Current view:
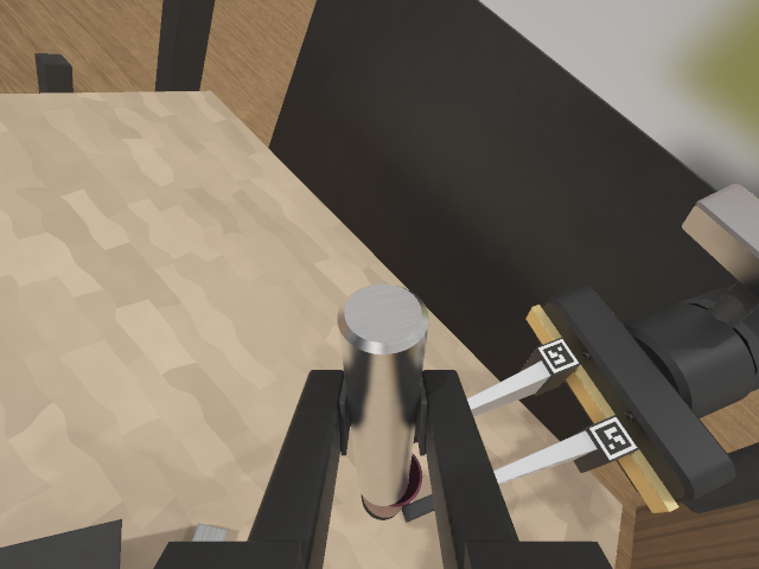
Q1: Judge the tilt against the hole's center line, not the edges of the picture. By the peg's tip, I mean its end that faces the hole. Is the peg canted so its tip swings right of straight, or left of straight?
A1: Right

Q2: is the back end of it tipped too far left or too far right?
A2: left

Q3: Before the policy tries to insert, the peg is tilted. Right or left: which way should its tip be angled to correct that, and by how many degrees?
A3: Left, 4 degrees

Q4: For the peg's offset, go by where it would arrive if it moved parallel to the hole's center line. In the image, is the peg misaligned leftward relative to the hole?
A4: Yes

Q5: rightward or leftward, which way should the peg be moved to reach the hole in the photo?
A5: rightward

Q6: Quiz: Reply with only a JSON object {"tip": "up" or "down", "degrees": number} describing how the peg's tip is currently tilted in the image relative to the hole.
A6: {"tip": "down", "degrees": 10}

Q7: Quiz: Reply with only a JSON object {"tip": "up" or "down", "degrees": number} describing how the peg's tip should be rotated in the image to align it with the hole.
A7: {"tip": "up", "degrees": 10}

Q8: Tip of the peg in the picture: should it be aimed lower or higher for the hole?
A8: higher

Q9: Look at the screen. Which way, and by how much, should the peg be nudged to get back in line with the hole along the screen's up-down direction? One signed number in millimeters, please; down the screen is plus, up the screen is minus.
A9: -2.5 mm

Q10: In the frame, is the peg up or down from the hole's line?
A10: It's down from the line in the frame.

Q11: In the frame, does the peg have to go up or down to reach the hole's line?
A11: It has to go up in the frame.
